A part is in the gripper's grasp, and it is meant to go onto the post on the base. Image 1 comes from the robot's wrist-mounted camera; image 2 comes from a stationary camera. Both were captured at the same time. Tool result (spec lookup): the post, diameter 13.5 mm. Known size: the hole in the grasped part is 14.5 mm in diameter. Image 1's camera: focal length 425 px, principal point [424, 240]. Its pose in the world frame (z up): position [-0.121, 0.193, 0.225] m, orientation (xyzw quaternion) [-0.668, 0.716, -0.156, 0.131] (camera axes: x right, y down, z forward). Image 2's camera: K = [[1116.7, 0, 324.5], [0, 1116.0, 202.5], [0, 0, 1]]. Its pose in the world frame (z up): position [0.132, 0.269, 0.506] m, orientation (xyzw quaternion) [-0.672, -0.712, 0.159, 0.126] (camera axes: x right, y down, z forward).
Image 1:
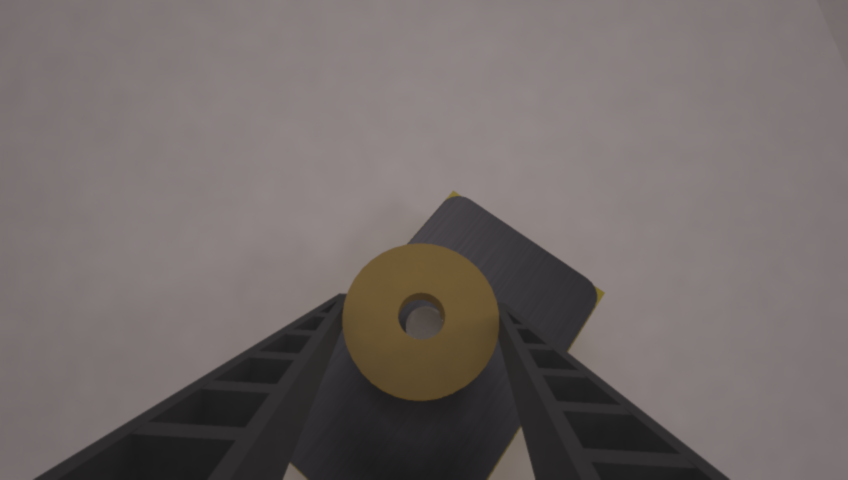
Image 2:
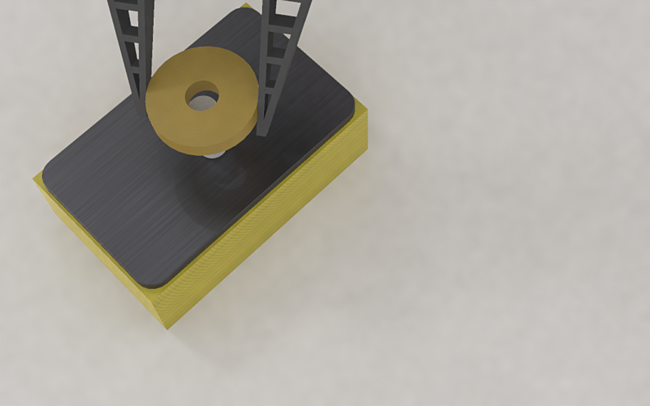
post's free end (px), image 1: [426, 325]
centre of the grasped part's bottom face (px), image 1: [420, 321]
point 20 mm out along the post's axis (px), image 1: [427, 310]
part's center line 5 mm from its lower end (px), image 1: [421, 318]
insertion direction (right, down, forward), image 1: [-0.02, 0.40, 0.92]
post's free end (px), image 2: [202, 108]
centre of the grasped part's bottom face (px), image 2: [205, 105]
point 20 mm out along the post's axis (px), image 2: [195, 85]
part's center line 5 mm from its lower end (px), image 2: [203, 99]
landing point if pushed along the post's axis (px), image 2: [206, 109]
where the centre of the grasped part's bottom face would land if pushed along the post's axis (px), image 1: [420, 324]
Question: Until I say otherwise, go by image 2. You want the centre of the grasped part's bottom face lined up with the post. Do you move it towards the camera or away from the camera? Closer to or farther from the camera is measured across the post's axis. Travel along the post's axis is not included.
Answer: away
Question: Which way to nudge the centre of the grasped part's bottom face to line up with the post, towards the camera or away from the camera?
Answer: away
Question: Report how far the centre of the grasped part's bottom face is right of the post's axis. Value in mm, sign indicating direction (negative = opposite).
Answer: 1.7
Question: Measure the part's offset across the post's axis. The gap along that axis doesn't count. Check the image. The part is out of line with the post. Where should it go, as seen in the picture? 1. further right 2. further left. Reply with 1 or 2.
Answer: 2
